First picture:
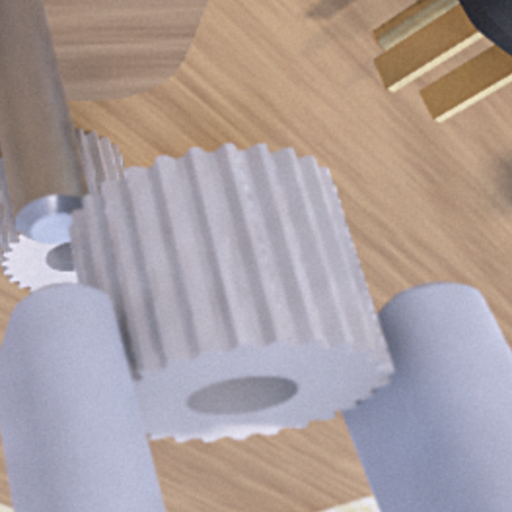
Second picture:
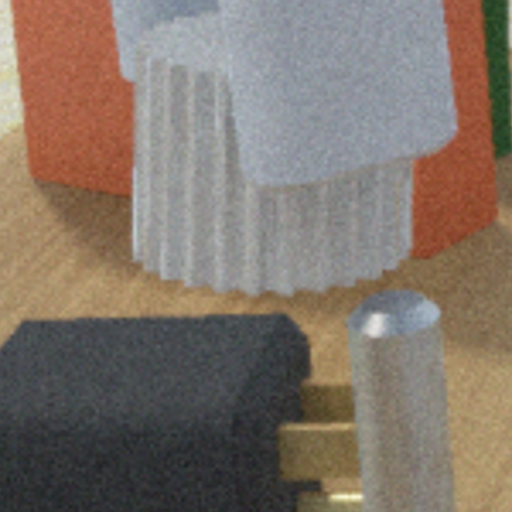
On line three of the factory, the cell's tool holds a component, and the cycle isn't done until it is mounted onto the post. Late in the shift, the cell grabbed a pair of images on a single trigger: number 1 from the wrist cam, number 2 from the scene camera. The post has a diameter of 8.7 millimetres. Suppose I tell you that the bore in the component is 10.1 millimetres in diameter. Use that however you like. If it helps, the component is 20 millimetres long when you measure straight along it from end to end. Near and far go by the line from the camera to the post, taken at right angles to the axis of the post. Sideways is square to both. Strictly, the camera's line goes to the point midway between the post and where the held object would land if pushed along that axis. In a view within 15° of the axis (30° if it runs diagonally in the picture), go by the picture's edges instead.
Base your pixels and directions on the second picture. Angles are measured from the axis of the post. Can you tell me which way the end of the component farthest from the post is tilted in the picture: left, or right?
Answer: Right

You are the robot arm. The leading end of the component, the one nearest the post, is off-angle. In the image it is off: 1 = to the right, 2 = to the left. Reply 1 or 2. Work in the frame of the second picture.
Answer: 2

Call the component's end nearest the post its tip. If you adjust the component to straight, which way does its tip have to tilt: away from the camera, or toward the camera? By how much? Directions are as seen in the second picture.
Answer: Away from the camera, 2 degrees

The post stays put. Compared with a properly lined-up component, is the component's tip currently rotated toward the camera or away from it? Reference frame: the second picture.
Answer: The tip is rotated 2° toward the camera.

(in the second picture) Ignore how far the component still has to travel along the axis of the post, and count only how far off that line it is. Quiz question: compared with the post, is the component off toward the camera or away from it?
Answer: Away from it

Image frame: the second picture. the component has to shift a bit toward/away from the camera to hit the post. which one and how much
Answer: toward, 10 mm

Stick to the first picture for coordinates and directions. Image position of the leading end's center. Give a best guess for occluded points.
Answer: (196, 213)

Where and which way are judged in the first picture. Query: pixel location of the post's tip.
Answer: (56, 229)

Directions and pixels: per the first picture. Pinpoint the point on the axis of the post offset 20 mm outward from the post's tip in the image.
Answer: (91, 388)

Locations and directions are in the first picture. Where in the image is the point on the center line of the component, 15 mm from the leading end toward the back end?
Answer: (229, 344)

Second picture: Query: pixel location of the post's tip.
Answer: (392, 302)

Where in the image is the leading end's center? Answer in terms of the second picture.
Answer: (272, 247)

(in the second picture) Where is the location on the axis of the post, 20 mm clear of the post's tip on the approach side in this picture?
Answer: (374, 98)

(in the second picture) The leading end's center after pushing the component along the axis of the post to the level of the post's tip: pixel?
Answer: (275, 276)

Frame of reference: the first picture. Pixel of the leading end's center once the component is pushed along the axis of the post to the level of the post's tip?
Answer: (190, 191)
